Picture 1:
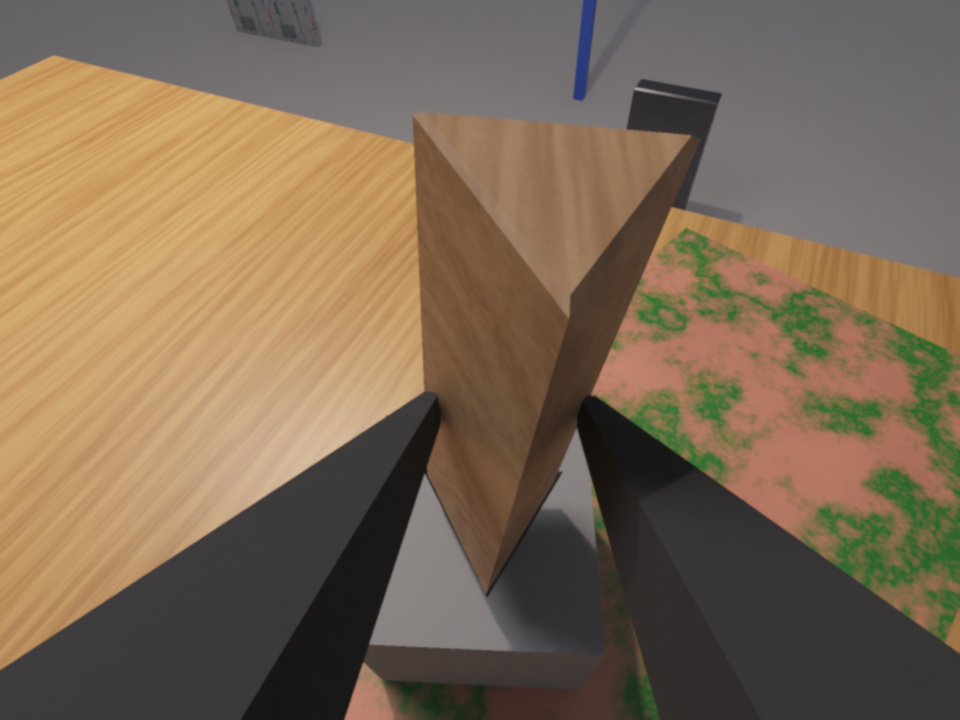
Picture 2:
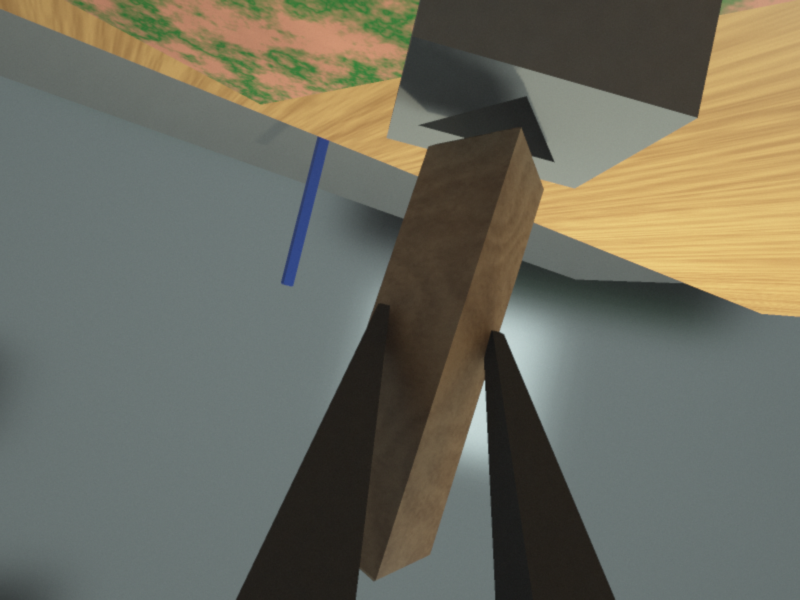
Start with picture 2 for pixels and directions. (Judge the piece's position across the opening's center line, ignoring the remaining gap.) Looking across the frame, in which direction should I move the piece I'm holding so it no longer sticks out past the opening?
To the left.
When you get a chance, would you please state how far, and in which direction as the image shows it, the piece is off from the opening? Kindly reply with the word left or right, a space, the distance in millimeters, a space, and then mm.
right 1.5 mm
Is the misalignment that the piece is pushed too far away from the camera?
No
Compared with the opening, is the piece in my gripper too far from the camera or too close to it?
It's too close to the camera.
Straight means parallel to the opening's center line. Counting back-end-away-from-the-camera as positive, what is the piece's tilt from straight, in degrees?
-3.6 degrees
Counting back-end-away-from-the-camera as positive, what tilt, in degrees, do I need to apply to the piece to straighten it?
3.6 degrees
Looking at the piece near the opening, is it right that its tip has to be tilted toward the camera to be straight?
Yes
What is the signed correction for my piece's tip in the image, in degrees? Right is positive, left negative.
-4.8°
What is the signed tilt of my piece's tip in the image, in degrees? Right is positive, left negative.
4.8°
